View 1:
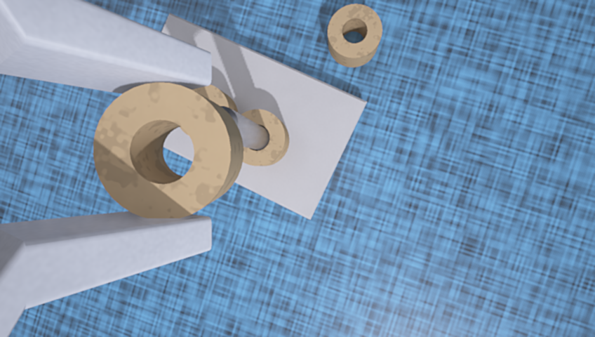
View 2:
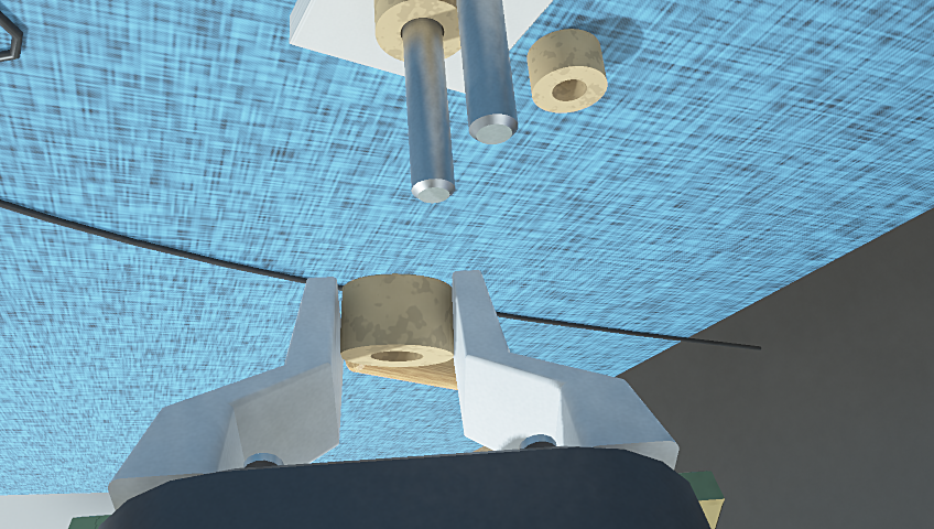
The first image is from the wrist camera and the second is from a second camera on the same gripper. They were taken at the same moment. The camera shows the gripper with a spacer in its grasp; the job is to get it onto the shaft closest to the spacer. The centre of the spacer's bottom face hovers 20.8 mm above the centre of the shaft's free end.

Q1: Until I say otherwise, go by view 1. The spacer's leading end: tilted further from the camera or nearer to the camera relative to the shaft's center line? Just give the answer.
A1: Further
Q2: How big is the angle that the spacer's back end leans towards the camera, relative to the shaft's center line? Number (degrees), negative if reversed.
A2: 6.7
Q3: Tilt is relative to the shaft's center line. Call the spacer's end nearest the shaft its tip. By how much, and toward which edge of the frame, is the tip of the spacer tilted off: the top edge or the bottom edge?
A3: 1.8° toward the top edge
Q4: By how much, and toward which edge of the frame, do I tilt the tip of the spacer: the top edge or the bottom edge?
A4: 1.8° toward the bottom edge
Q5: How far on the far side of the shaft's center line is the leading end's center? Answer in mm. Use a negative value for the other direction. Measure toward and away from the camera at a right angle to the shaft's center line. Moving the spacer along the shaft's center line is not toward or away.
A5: -3
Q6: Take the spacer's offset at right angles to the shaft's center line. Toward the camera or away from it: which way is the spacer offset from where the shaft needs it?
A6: Toward
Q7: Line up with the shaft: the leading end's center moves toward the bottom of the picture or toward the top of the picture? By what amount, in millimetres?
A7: Up, 8 mm
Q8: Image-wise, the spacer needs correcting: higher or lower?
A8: Higher
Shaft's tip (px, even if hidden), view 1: (219, 122)
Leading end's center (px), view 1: (188, 151)
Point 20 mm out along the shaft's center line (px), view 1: (186, 109)
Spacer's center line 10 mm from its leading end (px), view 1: (170, 151)
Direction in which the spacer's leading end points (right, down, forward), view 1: [0.00, -0.06, 1.00]
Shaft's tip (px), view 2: (433, 195)
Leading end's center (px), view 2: (398, 289)
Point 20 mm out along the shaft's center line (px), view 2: (440, 282)
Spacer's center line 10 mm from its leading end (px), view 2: (397, 338)
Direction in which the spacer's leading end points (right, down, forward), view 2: [-0.01, -0.95, 0.31]
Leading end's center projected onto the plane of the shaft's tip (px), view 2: (393, 198)
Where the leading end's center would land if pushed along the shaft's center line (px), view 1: (222, 155)
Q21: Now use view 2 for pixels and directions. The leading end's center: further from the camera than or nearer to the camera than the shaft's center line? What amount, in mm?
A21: Further, 1 mm
